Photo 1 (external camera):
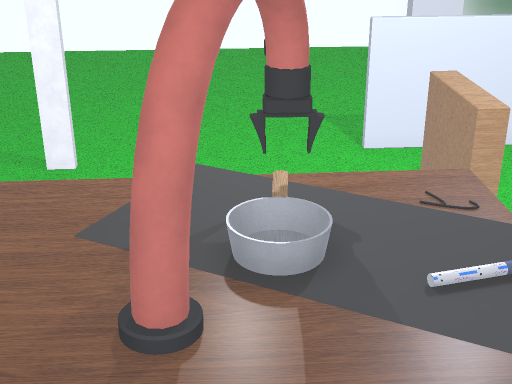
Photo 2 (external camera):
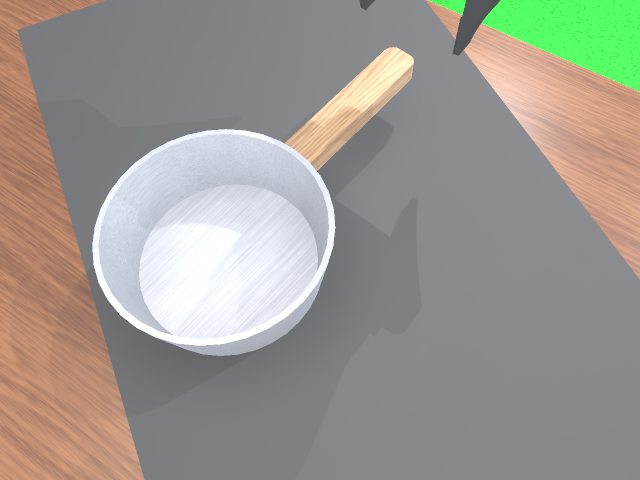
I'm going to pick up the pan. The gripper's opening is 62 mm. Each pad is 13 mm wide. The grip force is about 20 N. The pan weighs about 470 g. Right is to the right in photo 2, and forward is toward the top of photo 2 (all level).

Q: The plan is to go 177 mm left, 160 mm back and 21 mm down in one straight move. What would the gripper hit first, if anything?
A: Nothing
